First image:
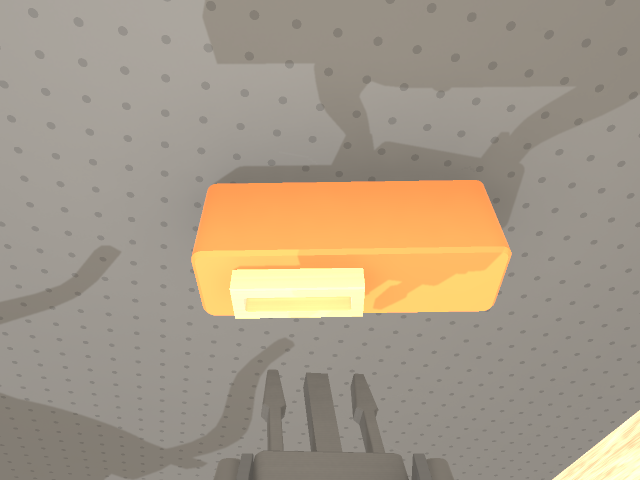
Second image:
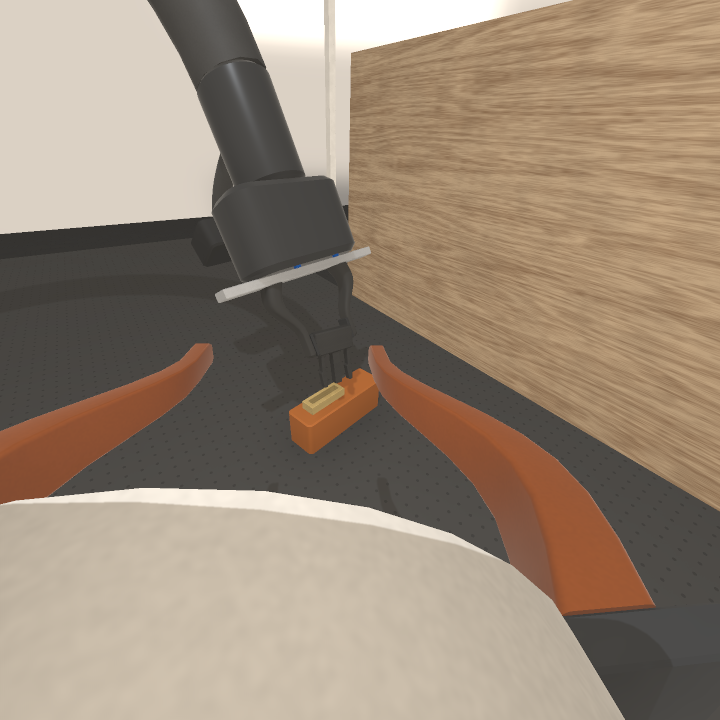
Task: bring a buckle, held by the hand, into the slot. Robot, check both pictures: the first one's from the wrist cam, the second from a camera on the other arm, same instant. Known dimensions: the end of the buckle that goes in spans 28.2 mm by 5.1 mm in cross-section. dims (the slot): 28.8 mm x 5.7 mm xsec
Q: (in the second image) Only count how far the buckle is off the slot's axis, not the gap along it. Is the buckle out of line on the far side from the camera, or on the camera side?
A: On the camera side, 5.2 mm.
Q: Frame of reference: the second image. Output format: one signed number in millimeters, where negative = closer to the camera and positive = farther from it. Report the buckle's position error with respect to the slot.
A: -5.2
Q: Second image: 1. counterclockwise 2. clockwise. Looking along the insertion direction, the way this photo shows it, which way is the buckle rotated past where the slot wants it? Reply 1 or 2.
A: 2
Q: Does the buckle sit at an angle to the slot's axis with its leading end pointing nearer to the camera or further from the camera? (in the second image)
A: nearer
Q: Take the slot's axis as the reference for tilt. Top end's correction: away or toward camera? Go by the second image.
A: toward
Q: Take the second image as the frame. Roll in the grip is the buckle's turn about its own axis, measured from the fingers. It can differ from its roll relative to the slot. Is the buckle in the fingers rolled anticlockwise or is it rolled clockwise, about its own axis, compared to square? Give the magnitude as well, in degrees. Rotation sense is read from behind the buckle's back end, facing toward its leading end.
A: clockwise, 10 degrees
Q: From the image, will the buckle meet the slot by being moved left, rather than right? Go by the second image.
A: Yes
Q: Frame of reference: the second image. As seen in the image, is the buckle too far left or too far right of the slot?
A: Too far right
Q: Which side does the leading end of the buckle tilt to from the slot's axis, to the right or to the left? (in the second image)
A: right
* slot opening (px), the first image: x=298, y=304
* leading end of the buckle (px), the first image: x=315, y=379
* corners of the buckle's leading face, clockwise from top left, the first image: x=267, y=369, x=364, y=374, x=360, y=388, x=265, y=384
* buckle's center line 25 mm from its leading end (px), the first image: x=327, y=460
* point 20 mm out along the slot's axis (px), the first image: x=296, y=369
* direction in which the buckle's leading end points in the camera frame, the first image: [-0.12, -0.47, 0.88]
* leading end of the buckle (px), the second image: x=337, y=381
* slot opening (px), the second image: x=323, y=394
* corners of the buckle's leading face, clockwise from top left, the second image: x=321, y=386, x=348, y=376, x=352, y=378, x=325, y=387
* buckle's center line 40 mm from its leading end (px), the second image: x=331, y=331
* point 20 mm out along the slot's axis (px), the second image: x=323, y=374
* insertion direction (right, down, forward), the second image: [-0.03, 0.84, 0.55]
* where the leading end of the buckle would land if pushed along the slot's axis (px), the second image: x=337, y=397
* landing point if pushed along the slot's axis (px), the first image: x=314, y=329
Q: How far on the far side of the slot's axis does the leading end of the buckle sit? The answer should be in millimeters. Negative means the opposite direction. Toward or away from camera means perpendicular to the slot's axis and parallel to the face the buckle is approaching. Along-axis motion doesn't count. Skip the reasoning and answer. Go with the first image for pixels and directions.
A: 11.1
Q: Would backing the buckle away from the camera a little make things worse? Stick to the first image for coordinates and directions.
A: Yes
